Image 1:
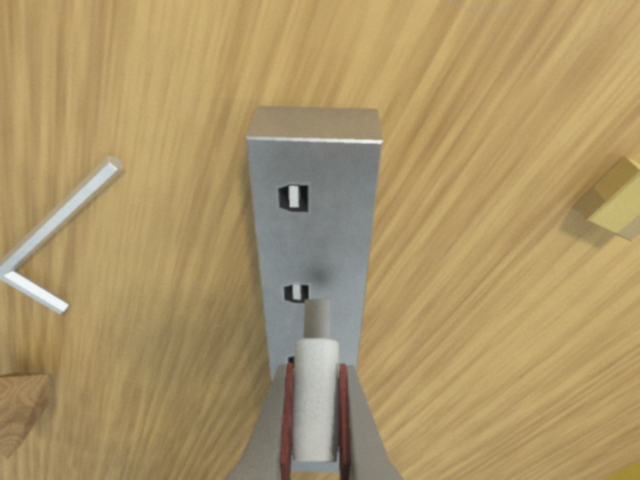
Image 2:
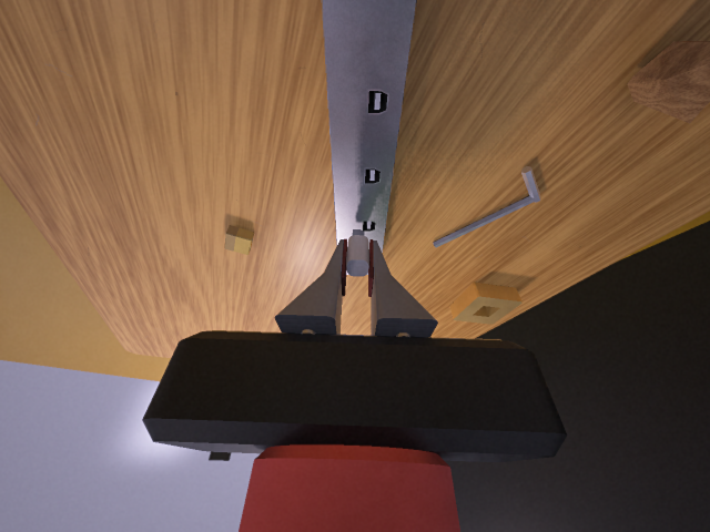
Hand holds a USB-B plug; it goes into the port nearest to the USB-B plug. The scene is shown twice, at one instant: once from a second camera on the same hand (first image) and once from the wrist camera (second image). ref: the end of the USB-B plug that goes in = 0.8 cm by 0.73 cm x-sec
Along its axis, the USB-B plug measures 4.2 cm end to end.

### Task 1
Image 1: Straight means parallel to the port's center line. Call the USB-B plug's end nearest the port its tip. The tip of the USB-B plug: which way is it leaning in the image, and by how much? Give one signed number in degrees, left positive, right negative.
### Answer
3°
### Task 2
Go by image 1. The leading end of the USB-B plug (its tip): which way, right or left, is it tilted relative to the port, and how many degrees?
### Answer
Left, 3°
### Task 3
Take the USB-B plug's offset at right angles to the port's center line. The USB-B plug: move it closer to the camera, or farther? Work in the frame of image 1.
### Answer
Farther
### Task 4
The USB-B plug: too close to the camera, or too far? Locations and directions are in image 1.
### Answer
Too close
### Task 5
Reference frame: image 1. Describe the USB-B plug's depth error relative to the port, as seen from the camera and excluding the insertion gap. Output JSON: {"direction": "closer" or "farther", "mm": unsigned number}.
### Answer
{"direction": "closer", "mm": 2.9}
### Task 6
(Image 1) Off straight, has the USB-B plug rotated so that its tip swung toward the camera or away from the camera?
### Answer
Toward the camera
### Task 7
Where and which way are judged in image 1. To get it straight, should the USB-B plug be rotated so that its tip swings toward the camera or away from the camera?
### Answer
Away from the camera
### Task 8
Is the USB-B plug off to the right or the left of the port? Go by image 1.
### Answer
It's off to the right.
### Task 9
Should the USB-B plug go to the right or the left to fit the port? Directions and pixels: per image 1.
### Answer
It should go to the left.
